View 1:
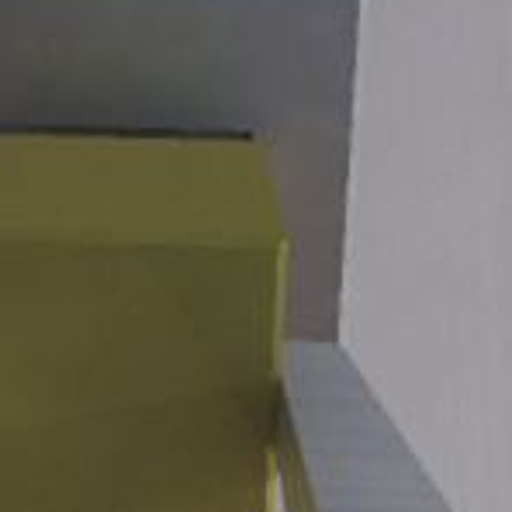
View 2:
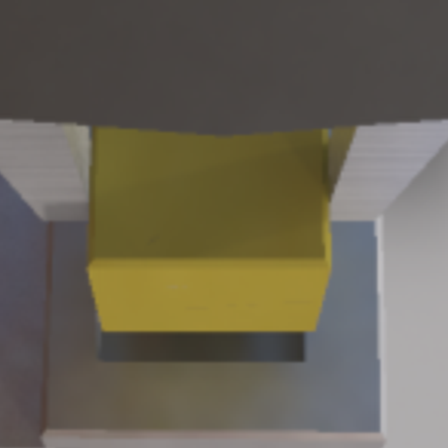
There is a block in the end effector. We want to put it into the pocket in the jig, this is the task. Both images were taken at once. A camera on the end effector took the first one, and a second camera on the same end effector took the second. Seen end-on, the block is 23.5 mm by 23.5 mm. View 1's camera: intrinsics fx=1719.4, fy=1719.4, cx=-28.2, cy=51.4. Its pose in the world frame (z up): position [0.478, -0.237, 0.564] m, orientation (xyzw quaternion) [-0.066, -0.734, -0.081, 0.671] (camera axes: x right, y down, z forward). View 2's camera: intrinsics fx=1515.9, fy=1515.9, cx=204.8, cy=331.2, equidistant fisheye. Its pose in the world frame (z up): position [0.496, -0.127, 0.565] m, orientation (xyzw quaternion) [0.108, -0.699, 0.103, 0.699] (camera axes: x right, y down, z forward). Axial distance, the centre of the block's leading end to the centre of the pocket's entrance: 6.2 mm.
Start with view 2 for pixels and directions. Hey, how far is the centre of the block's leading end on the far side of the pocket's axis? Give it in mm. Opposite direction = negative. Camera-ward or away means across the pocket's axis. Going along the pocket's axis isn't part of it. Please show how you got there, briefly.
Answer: View 2: leading end at [208, 233], pocket at [201, 261]
View 1: leading end at [119, 266], pocket at [111, 255]
Let g be the gap along the axis, d the offset away from view 2's camera, and s the offset to the right in view 2
s ≈ 0.8 mm
In view 2 it looks 3.2 mm out along the axis: 0.31 g + 0.95 d - 0.01 s = 3.2
In view 1 it looks 0.9 mm out along the axis: 0.35 g - 0.94 d - 0.01 s = 0.9
Solving: g = 6.2 mm, d = 1.3 mm
So: 1.3
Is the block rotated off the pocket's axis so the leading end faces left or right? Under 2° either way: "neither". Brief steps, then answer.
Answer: Leading end at [208, 233]
20 mm back along its center line: [209, 168]
If it were straight, that would be at [209, 168]
The difference has a component of 0.0 px left
At about 9.91 px/mm, that's 0.0 / 9.91 = 0.0 mm
Its back end leans asin(0.0 / 20) = 0° that way
So: neither
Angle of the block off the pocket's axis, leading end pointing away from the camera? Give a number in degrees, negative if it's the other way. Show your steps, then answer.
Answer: If it were straight, the block would be seen about 19° from end-on
It's seen about 19° from end-on
Its back end leans 19 - 19 = 0°
So: 0
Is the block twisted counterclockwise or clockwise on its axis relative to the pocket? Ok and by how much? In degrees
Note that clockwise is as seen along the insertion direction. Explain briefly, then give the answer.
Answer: Across its leading end, its midline runs from [111, 233] to [306, 233]
Matched to the pocket, that would run from [111, 232] to [306, 234]
So it's rolled about 0°
So: 0°
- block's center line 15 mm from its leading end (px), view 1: [118, 334]
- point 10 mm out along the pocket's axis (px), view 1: [109, 297]
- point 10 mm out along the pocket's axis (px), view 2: [201, 234]
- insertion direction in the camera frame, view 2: [0.00, 0.26, 0.96]
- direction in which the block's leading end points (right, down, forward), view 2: [0.00, 0.26, 0.96]
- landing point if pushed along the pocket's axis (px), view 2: [208, 250]
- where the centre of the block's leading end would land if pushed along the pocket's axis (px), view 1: [120, 241]
